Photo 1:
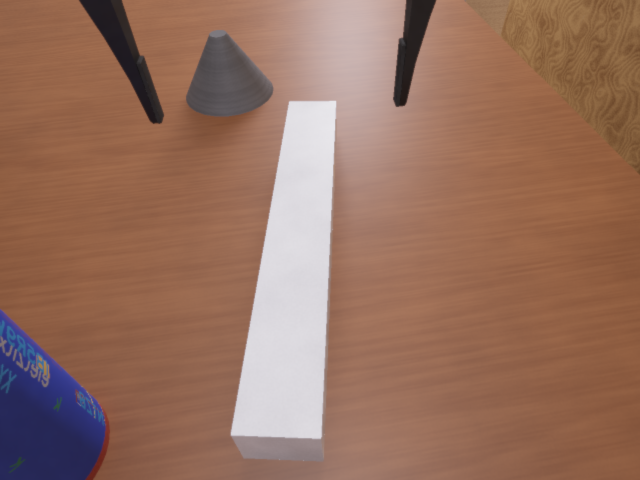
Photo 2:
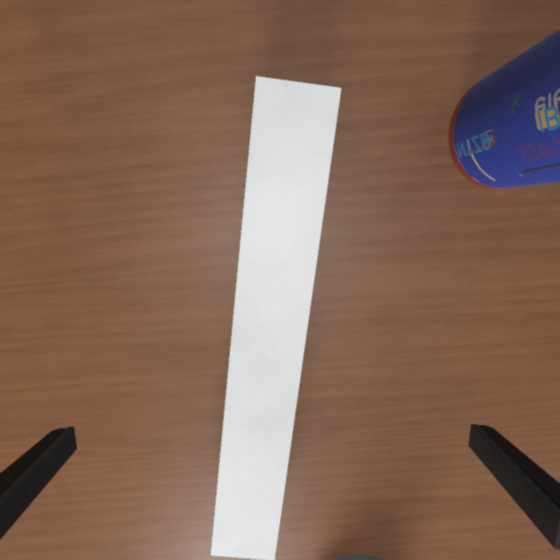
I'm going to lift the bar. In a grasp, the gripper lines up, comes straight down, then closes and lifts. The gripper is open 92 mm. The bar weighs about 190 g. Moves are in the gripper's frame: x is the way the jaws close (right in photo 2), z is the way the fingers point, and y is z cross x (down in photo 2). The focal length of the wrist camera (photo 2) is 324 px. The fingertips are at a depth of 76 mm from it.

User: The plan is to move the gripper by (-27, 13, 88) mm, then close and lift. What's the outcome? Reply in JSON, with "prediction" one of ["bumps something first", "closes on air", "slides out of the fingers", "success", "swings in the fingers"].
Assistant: {"prediction": "success"}

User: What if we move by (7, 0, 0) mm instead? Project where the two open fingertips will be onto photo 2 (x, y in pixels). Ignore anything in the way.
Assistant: (106, 436) and (497, 433)

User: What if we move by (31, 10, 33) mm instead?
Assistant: (229, 397) and (497, 396)

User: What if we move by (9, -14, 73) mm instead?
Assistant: (192, 299) and (397, 299)

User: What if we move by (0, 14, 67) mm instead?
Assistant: (170, 363) and (377, 362)

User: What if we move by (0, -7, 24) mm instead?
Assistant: (120, 362) and (425, 361)

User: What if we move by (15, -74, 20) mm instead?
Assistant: (149, 118) and (516, 121)

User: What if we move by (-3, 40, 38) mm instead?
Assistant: (142, 464) and (389, 462)
